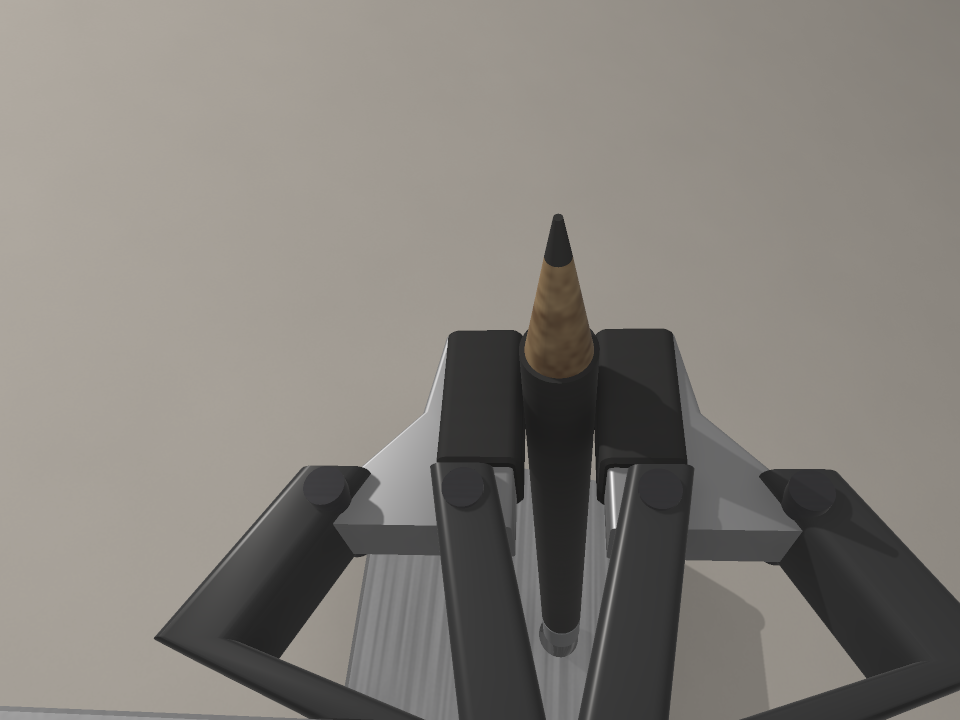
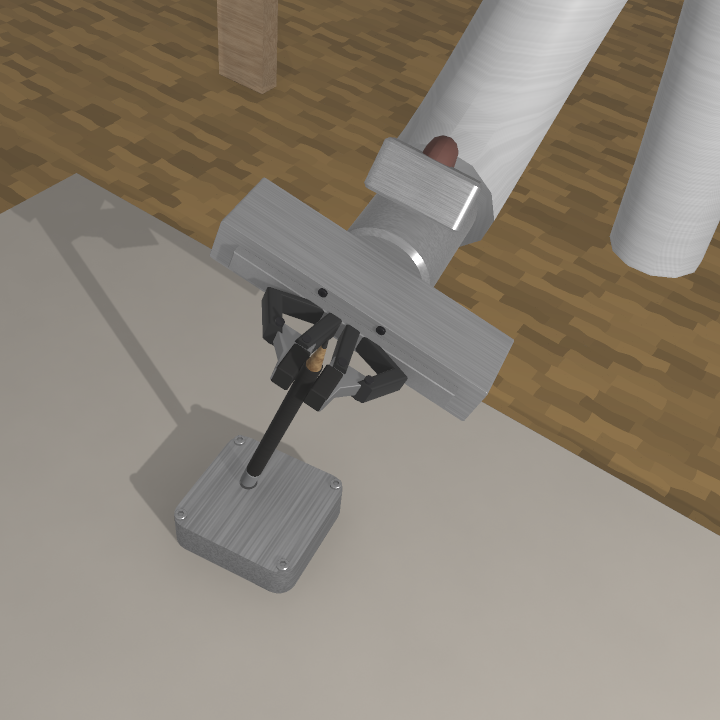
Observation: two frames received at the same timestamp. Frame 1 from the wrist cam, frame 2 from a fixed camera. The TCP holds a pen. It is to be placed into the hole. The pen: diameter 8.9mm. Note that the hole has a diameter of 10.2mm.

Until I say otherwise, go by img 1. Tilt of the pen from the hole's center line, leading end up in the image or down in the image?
down
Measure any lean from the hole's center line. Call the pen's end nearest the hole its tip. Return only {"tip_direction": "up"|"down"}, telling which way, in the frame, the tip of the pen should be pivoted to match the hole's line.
{"tip_direction": "up"}
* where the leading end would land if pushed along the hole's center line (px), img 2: (247, 483)
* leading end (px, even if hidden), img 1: (561, 629)
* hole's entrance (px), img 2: (248, 482)
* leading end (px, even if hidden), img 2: (247, 480)
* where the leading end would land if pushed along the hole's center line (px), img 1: (558, 631)
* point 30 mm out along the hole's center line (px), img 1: (600, 608)
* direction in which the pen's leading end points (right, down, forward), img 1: [0.08, 0.56, 0.82]
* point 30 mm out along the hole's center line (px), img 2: (248, 448)
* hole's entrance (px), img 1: (558, 635)
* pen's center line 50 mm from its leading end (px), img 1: (560, 563)
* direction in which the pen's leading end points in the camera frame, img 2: [-0.34, 0.54, 0.77]
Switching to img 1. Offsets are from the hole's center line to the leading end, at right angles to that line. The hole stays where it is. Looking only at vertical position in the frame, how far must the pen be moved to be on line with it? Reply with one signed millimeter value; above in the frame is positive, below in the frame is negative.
-1.0 mm
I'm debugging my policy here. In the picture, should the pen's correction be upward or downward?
Downward
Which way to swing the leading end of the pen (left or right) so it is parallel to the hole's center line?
left
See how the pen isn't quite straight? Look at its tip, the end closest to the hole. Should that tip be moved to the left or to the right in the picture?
Left
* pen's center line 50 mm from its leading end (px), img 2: (271, 439)
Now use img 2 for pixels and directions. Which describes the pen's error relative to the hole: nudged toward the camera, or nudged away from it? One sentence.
It's nudged toward the camera.
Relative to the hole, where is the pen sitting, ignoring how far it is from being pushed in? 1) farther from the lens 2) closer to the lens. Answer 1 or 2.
2
